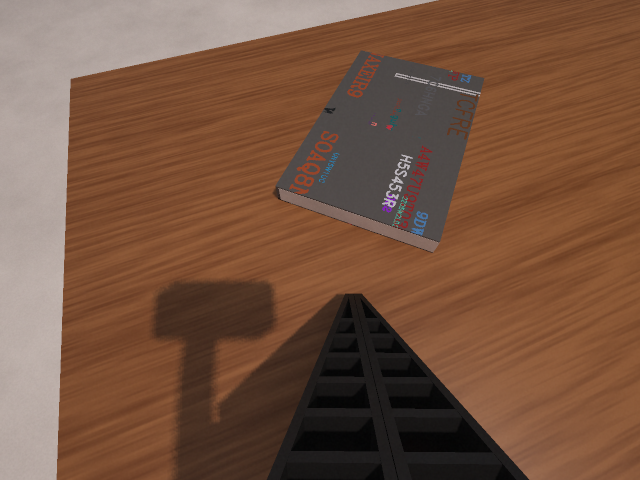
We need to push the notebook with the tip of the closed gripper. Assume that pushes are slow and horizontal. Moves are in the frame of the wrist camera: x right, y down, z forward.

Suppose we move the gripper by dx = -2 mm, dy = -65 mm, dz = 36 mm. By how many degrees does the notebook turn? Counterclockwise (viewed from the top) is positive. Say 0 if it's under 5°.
-7

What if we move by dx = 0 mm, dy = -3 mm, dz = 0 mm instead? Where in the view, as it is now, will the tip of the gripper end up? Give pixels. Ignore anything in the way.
(352, 299)

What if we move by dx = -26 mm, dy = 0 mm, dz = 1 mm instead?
(299, 306)

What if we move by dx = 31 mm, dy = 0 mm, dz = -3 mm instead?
(417, 308)

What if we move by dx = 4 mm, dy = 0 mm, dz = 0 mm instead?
(361, 306)
